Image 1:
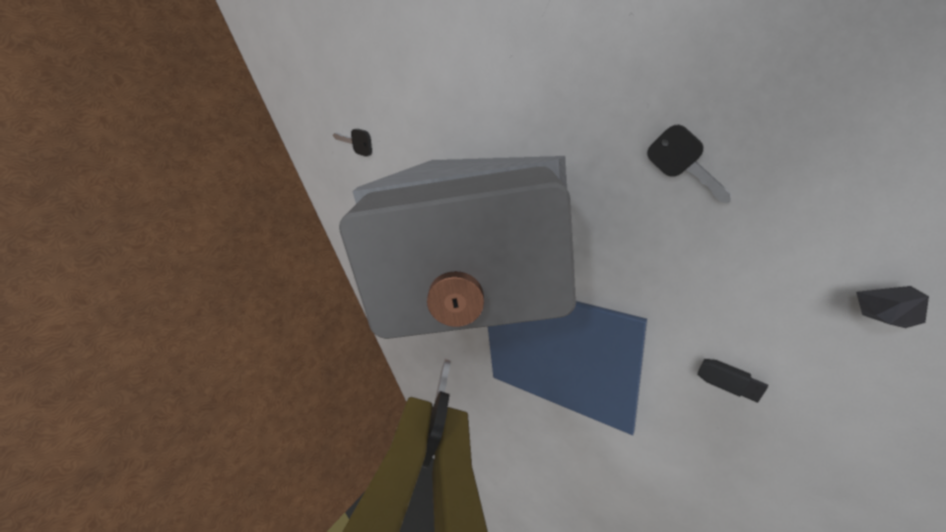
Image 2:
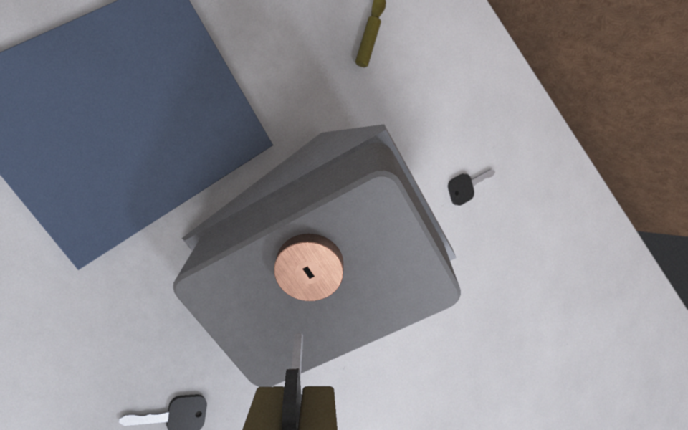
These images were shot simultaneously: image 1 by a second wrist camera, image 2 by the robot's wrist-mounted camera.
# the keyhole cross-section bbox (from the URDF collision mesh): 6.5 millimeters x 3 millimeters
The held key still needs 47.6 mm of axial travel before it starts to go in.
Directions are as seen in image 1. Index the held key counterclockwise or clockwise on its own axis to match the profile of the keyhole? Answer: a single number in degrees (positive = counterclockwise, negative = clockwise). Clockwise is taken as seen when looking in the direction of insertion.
28
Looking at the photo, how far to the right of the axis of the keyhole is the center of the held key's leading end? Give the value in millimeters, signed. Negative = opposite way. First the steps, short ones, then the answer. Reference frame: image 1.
Tip at [447, 361], keyhole at [455, 303]
Gap along the axis ≈ 47.6 mm
Pushed straight in, it lands at [453, 306]
Its miss has a component of 1.5 px left
Scale that way ≈ 1.79 px/mm
Offset = 1.5 / 1.79 = 0.8 mm
Answer: -0.8
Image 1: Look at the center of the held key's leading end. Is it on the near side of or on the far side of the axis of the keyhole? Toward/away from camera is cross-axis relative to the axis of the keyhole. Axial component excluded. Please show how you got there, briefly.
Image 1: tip at [447, 361], keyhole at [455, 303]
Image 2: tip at [299, 335], keyhole at [308, 272]
Let g be the gap along the axis, d the offset away from image 1's camera, and s the offset to the right in image 1
s ≈ -0.8 mm
In image 1 it looks 26.3 mm out along the axis: 0.51 g + 0.86 d = 26.3
In image 2 it looks 23.3 mm out along the axis: 0.53 g - 0.78 d + 0.33 s = 23.3
Solving: g = 47.8 mm, d = 2.3 mm
Answer: Far side
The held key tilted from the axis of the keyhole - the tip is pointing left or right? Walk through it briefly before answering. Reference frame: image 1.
Tip at [447, 361]
30 mm back along its center line: [436, 412]
If it were straight, that would be at [441, 411]
The difference has a component of 4.4 px left
At about 2.62 px/mm, that's 4.4 / 2.62 = 1.7 mm
Its rear end leans asin(1.7 / 30) = 3° that way, so its tip points right
Answer: Right
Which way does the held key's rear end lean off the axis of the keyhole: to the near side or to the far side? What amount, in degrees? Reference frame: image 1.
Far side, 1°
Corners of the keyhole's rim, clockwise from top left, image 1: [451, 298], [456, 297], [458, 307], [453, 308]
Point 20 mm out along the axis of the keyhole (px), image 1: [453, 323]
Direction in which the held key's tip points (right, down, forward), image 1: [0.07, -0.43, 0.90]
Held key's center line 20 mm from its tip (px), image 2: [296, 373]
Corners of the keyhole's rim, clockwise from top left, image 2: [302, 268], [307, 265], [315, 276], [309, 279]
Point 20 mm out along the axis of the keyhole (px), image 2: [304, 297]
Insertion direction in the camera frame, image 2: [0.01, -0.43, 0.90]
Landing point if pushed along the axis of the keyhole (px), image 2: [308, 268]
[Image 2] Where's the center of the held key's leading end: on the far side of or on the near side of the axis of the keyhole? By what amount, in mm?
Near side, 2.4 mm
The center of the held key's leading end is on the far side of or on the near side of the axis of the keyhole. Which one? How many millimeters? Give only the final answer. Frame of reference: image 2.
Near side, 2.4 mm
